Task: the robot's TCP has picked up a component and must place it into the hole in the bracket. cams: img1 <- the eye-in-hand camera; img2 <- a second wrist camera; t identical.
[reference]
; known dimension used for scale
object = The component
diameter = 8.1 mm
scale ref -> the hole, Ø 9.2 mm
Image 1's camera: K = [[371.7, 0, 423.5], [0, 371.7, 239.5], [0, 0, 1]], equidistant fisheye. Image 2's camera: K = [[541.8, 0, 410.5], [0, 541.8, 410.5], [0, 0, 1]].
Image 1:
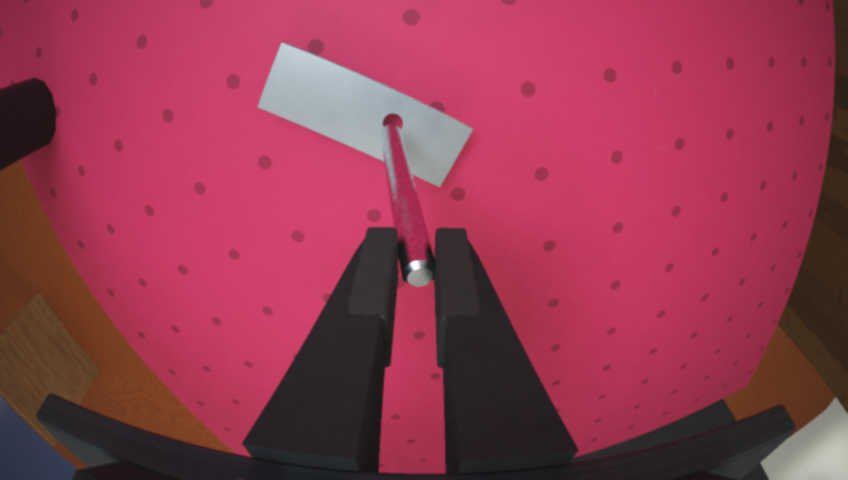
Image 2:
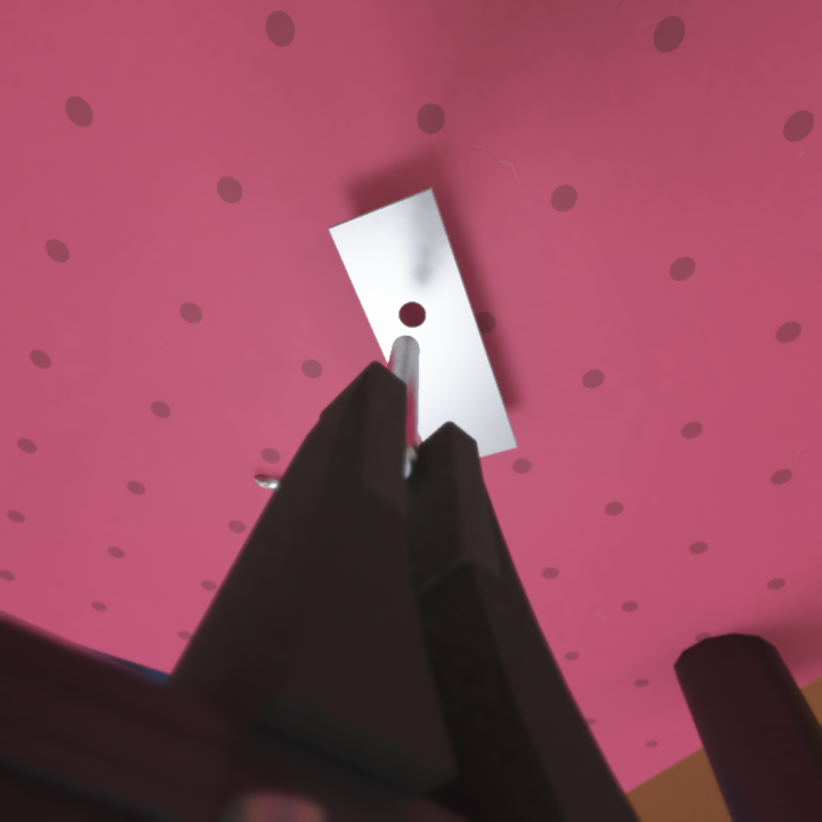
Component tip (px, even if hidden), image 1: (390, 132)
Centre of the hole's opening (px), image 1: (392, 123)
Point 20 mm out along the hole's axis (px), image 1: (390, 133)
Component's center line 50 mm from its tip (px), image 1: (405, 204)
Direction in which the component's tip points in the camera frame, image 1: [-0.16, -0.64, 0.75]
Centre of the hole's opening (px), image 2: (412, 314)
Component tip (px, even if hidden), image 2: (405, 347)
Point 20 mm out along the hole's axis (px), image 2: (409, 341)
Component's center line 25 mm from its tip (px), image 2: (402, 371)
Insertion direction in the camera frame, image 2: [0.05, -0.53, 0.85]
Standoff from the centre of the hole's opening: 23 mm
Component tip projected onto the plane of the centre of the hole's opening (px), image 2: (409, 316)
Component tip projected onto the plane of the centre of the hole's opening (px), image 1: (393, 120)

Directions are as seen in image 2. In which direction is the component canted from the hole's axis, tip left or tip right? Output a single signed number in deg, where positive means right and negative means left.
0

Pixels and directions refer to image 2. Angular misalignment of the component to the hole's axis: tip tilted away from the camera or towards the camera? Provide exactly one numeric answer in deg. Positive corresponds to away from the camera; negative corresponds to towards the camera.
12
